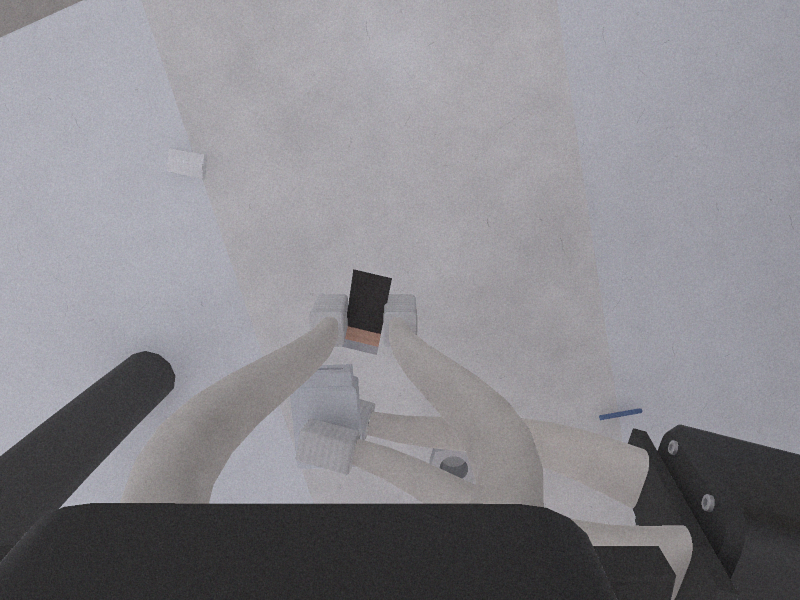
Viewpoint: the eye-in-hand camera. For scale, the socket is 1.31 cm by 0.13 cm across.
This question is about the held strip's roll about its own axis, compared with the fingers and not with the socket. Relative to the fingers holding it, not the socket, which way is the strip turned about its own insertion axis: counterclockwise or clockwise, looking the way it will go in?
Clockwise

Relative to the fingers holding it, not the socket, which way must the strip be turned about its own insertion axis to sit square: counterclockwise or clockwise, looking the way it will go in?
Counterclockwise

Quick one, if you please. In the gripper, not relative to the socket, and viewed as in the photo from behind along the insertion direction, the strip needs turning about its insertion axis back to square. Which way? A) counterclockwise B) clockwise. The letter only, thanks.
A

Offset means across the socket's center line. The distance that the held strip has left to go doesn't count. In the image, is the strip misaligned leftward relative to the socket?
No

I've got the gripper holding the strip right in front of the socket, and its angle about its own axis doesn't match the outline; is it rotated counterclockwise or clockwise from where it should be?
It's rotated 8° clockwise from where it should be.

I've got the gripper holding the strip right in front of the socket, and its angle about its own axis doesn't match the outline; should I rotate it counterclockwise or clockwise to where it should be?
Rotate it 8° counterclockwise.

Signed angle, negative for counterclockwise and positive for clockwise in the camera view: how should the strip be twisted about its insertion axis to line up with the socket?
-8°

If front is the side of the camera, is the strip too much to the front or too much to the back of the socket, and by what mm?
Too much to the back, 3.2 mm.

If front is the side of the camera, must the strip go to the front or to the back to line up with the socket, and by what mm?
To the front, 3.2 mm.

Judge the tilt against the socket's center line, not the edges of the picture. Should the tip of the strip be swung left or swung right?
It should be swung right.

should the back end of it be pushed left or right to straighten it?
left

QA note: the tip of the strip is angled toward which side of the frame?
Left

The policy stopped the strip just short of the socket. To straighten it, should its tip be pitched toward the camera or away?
Its tip should be pitched toward the camera.

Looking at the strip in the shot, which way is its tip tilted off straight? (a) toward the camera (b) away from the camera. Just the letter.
b

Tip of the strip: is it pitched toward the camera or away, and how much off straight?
Away, 25°
